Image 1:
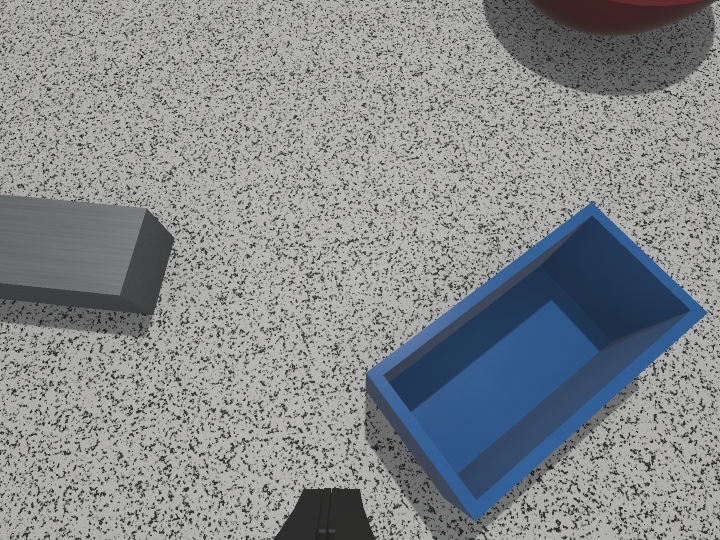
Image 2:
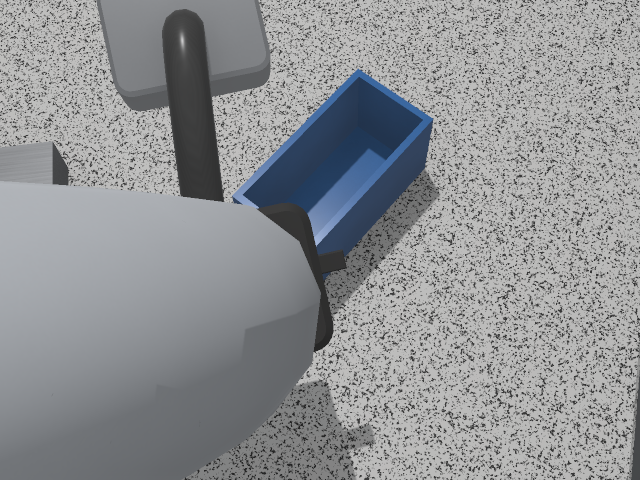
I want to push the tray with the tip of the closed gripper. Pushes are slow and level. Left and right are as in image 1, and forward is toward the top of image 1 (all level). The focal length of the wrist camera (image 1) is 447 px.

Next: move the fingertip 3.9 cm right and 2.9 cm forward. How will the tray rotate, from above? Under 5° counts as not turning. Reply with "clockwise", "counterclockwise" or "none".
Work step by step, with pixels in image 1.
The push goes from (332, 502) to (447, 409).
In image 1, it goes mostly right.
The center of mass is at (511, 357). Projected to the push's height, it's at (529, 348).
The push's line passes through the center of mass.
Pushing right, through the center of mass, slides it with almost no turn.
Answer: none

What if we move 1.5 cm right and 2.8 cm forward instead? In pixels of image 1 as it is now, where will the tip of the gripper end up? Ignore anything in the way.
(376, 412)

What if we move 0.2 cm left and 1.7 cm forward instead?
(327, 445)

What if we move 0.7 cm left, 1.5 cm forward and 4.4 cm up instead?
(293, 455)

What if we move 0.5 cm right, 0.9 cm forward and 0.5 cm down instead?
(347, 471)
